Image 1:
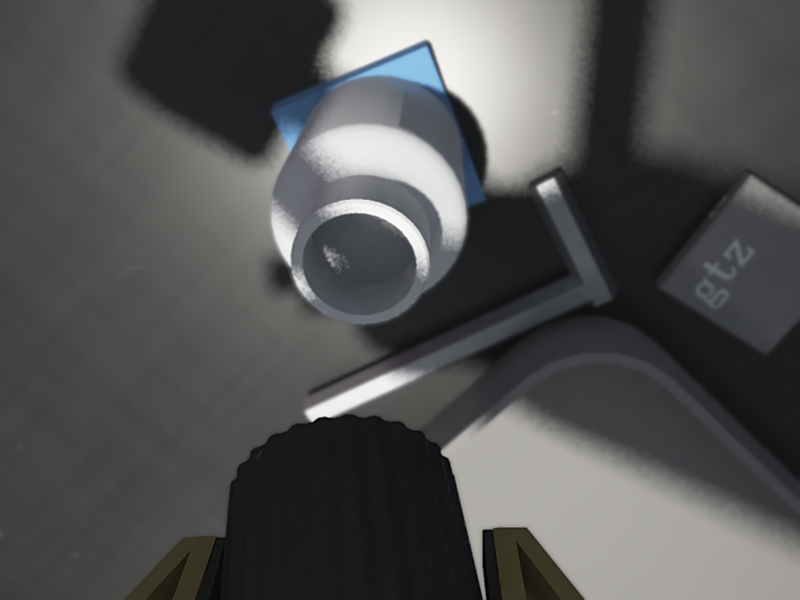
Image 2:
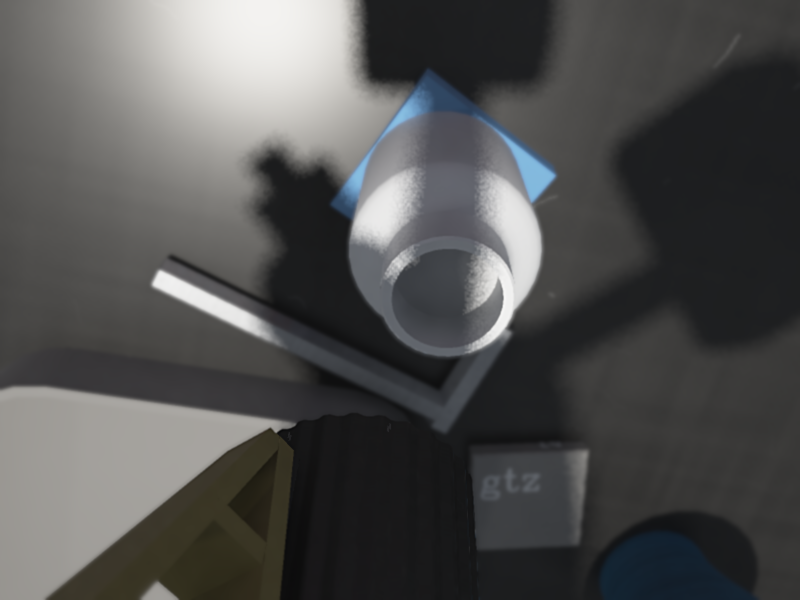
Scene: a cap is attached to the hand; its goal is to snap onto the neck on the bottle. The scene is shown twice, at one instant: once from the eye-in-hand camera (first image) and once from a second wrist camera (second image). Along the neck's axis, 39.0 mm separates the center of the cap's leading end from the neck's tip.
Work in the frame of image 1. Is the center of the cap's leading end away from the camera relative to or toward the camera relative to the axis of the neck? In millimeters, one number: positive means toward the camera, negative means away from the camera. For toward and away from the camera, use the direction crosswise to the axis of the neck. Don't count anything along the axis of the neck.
-14.7
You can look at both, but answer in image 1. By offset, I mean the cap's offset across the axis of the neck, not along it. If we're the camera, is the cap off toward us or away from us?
away from us
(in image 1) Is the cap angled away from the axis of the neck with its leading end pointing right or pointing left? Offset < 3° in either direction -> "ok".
Left
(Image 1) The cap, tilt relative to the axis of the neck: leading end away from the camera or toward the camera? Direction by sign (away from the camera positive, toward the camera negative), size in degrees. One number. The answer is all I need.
-4
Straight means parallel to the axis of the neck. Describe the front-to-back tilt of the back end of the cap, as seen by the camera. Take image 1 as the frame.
Leaning away from the camera
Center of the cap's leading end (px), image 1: (343, 497)
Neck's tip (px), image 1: (359, 265)
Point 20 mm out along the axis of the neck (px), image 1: (347, 327)
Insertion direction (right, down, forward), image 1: [0.04, -0.49, 0.87]
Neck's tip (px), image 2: (447, 300)
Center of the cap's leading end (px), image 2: (359, 491)
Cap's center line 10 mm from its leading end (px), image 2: (353, 557)
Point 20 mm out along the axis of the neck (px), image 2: (450, 362)
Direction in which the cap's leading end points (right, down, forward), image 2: [0.03, -0.62, 0.78]
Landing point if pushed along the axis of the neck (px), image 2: (376, 341)
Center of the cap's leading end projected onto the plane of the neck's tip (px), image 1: (367, 341)
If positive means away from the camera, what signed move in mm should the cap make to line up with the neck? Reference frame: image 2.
-8.8 mm
